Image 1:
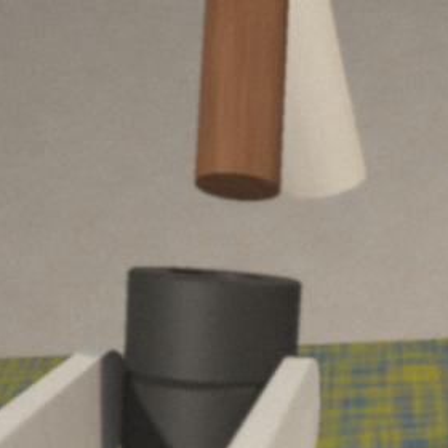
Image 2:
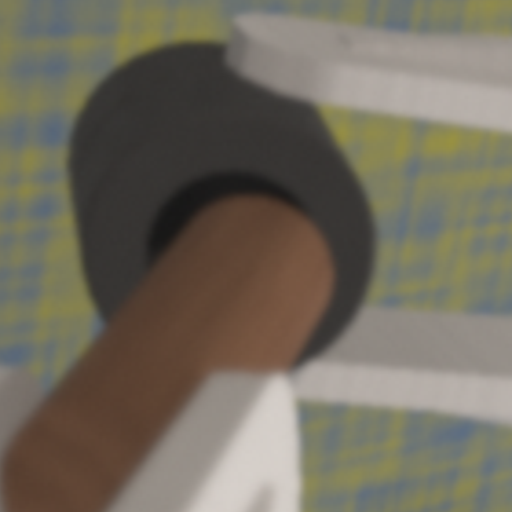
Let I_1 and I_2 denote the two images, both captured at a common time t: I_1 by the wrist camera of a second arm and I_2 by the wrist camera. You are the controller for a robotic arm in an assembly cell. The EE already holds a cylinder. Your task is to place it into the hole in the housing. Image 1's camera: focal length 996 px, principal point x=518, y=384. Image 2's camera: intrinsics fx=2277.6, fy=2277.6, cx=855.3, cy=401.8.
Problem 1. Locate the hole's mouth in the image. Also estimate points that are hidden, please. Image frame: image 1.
x=217, y=274

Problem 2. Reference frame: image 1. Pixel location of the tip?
x=237, y=187

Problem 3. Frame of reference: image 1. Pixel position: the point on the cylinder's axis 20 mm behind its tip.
x=246, y=30

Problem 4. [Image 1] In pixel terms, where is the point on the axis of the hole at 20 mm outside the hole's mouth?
x=225, y=103

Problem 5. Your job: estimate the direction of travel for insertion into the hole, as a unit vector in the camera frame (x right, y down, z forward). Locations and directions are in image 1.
[-0.10, 0.98, 0.15]

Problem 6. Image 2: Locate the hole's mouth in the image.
x=233, y=252

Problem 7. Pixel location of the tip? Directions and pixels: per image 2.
x=254, y=270

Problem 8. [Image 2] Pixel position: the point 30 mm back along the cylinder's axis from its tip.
x=136, y=440

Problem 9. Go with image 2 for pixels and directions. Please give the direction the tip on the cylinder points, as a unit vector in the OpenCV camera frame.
[-0.04, -0.35, 0.93]

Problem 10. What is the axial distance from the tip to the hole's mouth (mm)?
10.4 mm

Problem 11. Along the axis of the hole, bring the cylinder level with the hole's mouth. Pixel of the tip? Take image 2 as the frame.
x=237, y=225

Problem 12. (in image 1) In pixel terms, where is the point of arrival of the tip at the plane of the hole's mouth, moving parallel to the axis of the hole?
x=233, y=275

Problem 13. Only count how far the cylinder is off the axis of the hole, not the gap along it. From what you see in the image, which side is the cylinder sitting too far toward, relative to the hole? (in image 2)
The right

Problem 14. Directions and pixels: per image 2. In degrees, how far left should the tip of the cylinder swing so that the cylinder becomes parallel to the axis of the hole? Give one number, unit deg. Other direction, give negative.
17

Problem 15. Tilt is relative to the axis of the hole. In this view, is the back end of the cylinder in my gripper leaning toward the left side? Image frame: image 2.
Yes

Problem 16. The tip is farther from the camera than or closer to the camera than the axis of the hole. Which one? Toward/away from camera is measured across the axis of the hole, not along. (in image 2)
closer

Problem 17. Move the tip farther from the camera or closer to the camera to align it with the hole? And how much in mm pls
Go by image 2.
farther, 1.7 mm

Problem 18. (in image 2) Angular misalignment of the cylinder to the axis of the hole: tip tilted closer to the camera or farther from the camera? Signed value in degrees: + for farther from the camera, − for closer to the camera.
5

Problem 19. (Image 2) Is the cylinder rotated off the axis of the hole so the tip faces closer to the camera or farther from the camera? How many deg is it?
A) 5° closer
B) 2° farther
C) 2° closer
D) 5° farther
D
